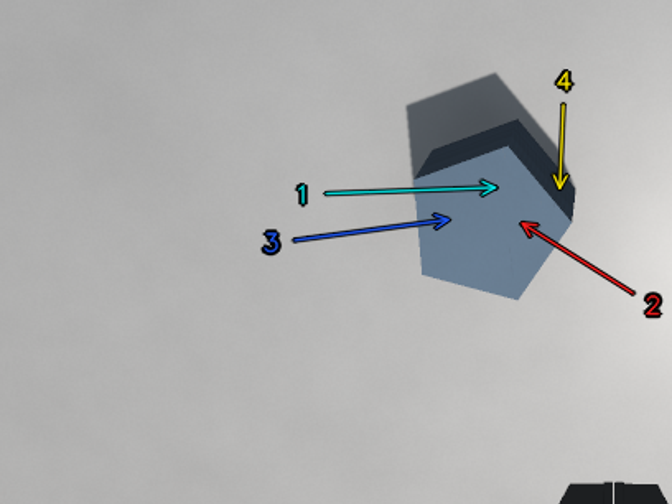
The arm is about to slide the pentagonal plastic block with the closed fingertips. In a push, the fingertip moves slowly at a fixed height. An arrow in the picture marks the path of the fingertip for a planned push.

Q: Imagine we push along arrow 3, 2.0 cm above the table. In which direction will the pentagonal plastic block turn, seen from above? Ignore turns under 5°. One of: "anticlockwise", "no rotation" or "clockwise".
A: no rotation
